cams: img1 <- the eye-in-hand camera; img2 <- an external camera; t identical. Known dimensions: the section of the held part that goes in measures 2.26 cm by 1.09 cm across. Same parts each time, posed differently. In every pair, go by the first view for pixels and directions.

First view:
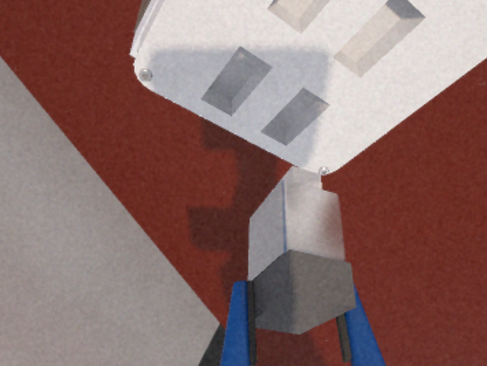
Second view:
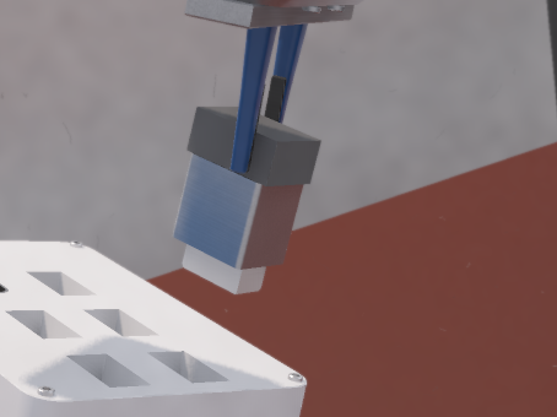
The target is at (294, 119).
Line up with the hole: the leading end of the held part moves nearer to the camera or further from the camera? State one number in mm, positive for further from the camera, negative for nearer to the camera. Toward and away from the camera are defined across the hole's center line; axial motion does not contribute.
-5

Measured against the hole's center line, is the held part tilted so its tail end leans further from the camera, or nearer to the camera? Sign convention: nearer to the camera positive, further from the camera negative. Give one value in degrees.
-2.7
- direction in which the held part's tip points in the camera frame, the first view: [0.05, -0.86, 0.50]
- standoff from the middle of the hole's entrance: 30 mm

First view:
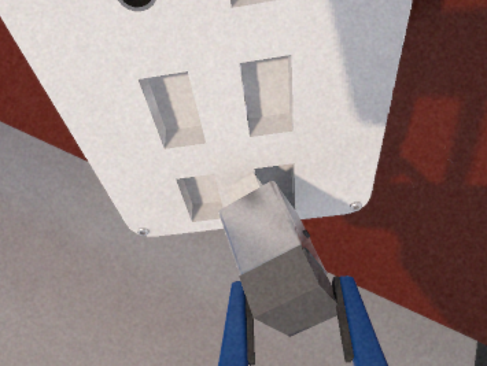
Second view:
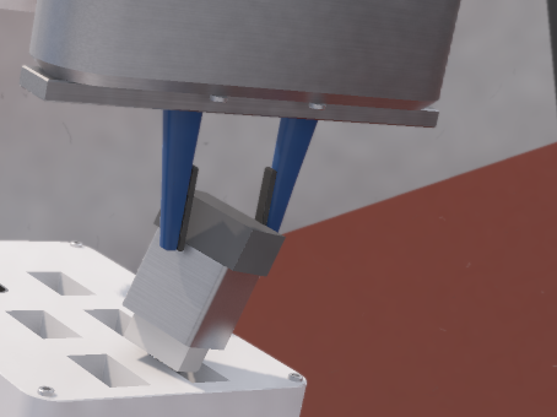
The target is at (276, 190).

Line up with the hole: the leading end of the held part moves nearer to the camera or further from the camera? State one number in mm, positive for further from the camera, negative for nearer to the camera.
3

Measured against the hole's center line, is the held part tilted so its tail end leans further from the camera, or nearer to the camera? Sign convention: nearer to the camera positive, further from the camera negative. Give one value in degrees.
-4.8
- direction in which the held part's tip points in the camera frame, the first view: [-0.29, -0.80, 0.54]
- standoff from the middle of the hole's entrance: 3 mm

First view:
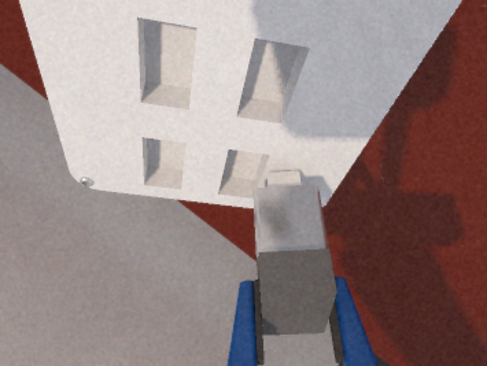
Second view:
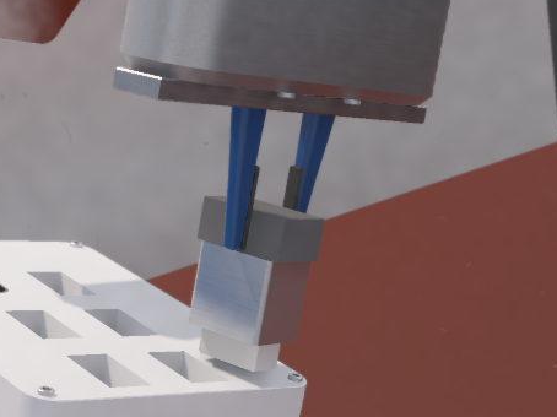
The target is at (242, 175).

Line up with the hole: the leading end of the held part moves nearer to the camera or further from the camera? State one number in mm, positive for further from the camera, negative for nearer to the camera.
-7

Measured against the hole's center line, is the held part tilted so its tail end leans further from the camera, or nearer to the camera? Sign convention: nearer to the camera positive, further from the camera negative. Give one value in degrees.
3.5
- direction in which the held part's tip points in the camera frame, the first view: [-0.01, -0.82, 0.57]
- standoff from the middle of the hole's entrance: 2 mm

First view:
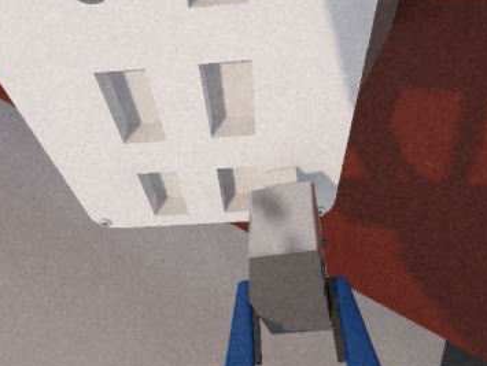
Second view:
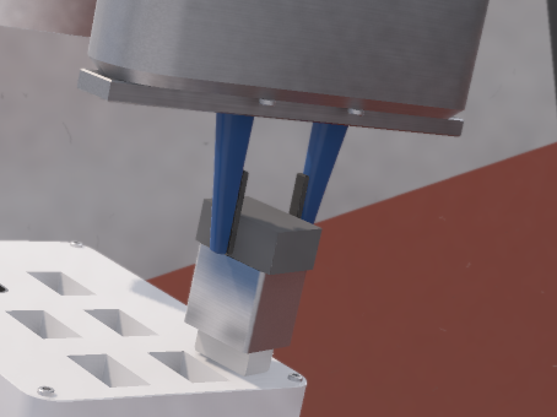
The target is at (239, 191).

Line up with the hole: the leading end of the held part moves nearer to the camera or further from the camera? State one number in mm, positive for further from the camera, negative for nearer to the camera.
1

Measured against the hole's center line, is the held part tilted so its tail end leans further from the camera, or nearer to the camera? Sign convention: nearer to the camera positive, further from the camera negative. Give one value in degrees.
-2.2
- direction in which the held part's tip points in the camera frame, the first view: [0.02, -0.85, 0.52]
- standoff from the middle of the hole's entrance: 1 mm

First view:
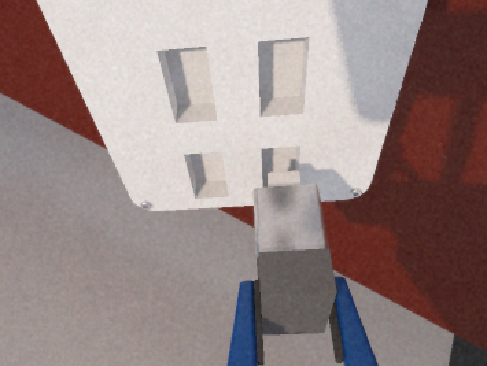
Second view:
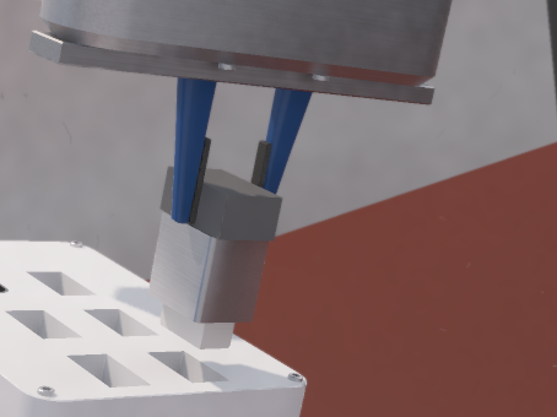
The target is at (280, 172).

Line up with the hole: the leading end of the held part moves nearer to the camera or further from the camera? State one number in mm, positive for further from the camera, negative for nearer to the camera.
0

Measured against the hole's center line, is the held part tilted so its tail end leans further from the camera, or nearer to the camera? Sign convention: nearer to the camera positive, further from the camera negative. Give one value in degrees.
0.0
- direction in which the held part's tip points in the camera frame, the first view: [-0.01, -0.82, 0.57]
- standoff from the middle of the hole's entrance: 10 mm
